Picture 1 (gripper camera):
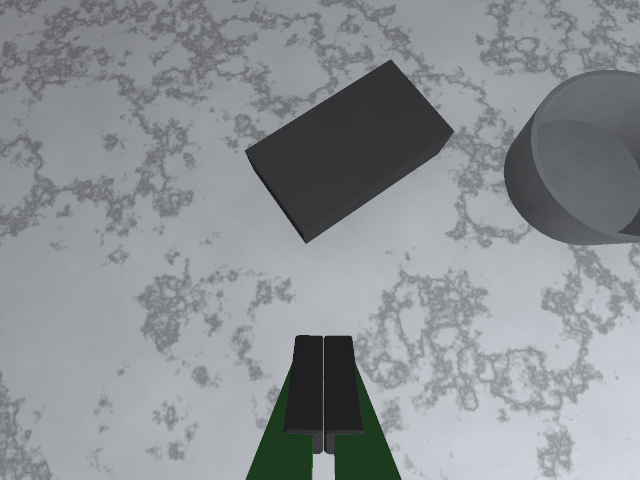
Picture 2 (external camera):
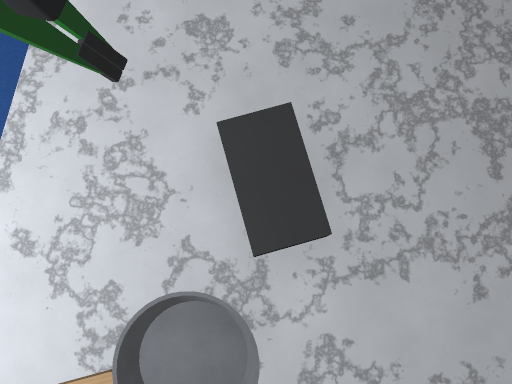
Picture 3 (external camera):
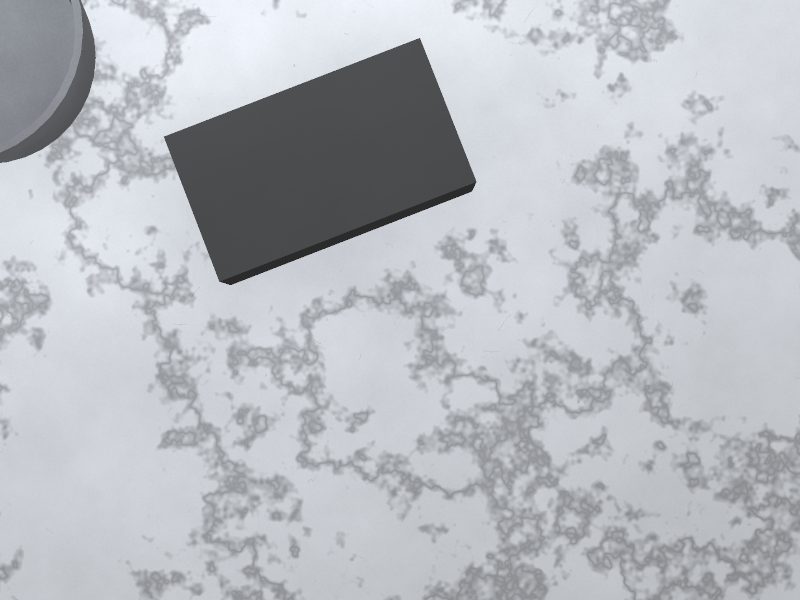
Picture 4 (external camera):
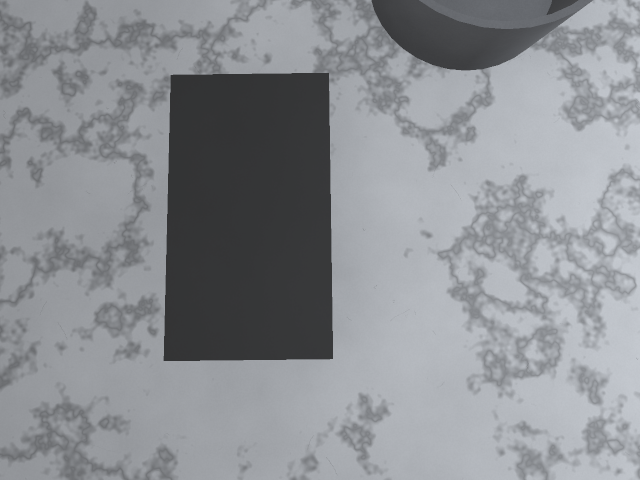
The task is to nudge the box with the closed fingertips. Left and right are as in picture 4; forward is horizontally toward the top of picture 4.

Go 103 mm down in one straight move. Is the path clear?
Yes
